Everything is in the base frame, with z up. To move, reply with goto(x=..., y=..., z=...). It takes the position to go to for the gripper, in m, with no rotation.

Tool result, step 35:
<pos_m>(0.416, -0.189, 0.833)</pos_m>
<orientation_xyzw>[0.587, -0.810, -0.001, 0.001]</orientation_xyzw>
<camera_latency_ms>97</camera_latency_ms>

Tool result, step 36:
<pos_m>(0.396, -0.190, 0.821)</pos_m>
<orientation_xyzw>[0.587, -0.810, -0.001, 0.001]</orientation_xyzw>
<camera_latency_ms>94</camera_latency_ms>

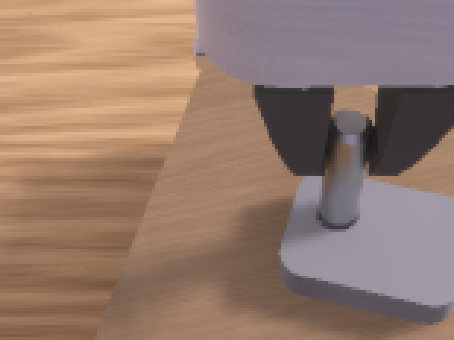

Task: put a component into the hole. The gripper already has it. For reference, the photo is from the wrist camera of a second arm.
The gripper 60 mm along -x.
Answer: goto(x=0.336, y=-0.190, z=0.821)
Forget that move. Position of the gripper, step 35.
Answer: (0.416, -0.189, 0.833)
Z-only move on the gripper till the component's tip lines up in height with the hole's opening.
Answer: goto(x=0.396, y=-0.190, z=0.819)
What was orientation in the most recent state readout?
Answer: [0.587, -0.810, -0.001, 0.001]
